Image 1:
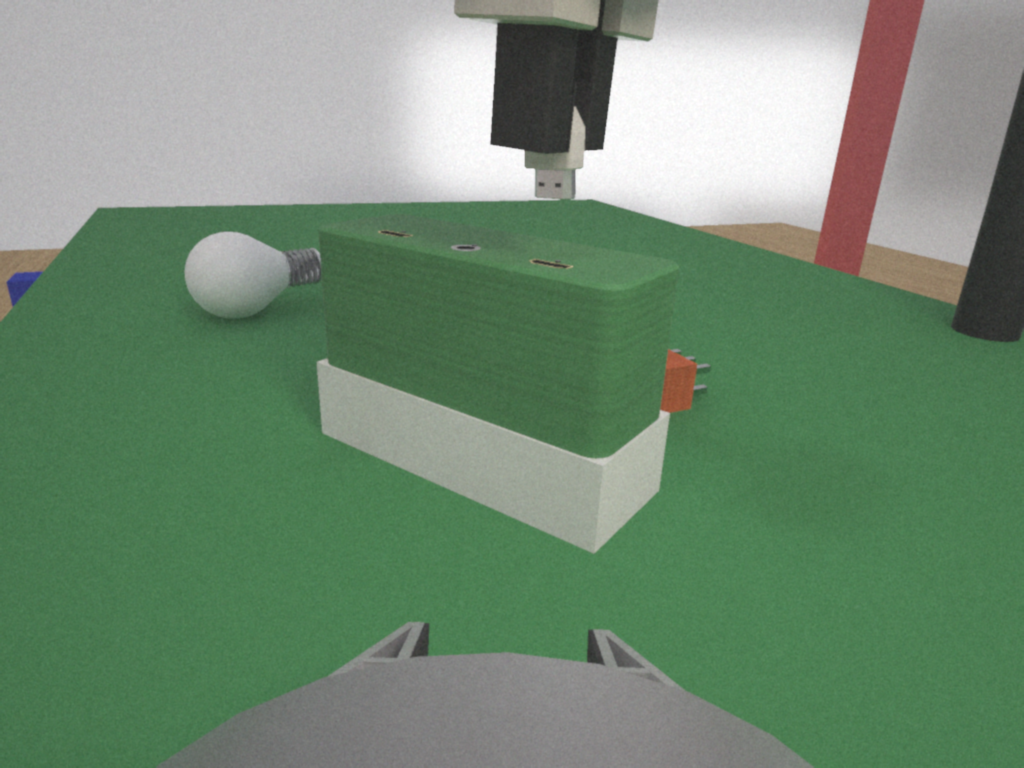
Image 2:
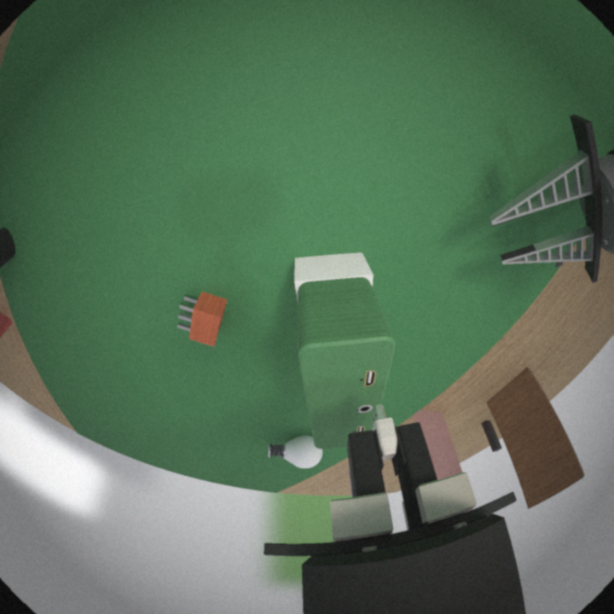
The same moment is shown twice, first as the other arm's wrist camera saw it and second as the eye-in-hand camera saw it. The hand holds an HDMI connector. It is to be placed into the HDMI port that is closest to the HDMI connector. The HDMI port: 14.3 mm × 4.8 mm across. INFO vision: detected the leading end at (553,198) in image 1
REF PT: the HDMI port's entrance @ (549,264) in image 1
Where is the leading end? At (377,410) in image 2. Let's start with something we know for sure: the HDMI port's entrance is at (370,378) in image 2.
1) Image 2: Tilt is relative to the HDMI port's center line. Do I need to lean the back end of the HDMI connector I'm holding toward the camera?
Yes.
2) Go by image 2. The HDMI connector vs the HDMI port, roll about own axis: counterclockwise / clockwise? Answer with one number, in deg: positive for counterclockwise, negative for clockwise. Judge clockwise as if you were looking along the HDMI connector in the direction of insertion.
0
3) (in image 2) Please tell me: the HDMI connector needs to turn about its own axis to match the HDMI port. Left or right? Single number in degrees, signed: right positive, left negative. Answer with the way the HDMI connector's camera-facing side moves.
0
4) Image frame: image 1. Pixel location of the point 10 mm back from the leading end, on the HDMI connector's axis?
(553,165)
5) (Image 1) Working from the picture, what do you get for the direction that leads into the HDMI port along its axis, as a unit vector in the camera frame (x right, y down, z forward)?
[-0.04, 0.92, 0.39]
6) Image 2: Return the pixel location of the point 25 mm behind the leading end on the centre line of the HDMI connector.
(386,453)
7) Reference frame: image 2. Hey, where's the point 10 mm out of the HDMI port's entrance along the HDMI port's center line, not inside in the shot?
(373,392)
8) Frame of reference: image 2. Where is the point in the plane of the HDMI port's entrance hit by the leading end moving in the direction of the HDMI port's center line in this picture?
(370,378)
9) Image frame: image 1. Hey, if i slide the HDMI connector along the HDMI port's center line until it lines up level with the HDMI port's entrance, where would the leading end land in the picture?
(549,264)
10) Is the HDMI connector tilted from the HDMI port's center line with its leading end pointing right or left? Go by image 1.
right
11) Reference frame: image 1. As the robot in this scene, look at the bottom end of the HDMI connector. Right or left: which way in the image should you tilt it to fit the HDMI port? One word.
left
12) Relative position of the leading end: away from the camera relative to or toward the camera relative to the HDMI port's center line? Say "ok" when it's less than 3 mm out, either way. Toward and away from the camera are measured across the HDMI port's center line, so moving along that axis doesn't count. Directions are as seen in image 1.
ok
